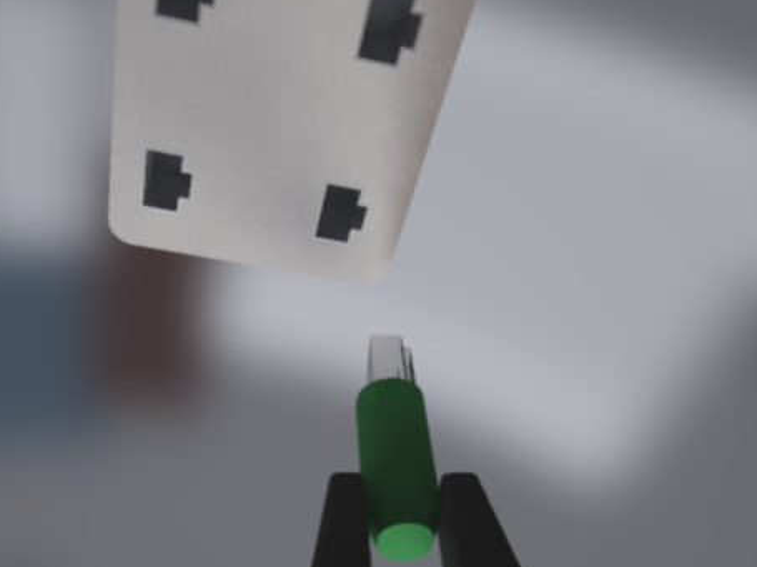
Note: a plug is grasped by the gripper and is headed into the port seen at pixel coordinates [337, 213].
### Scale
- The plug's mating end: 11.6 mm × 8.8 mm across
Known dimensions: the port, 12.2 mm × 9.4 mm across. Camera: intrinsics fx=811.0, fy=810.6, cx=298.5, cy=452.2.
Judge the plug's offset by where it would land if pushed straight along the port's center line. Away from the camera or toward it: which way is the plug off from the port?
away
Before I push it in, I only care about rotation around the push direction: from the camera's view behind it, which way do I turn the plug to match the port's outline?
Clockwise
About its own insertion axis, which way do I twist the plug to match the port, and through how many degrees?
Clockwise, through 11.5 degrees.
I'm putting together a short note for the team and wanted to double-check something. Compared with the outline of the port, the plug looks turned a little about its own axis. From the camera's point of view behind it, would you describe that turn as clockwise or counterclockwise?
Counterclockwise
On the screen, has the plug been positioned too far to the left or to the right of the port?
It has been positioned too far to the right.
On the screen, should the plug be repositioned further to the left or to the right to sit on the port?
It should be repositioned further to the left.
